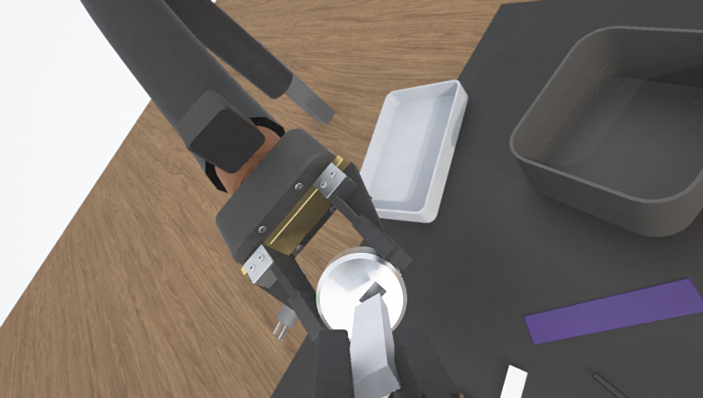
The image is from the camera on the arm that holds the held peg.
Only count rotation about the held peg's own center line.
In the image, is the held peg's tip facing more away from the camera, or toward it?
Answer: away

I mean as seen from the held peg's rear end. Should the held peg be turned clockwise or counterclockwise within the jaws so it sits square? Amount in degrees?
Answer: clockwise, 30 degrees

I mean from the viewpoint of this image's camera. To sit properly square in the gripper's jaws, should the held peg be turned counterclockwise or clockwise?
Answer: clockwise

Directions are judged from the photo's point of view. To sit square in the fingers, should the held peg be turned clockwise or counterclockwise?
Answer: clockwise
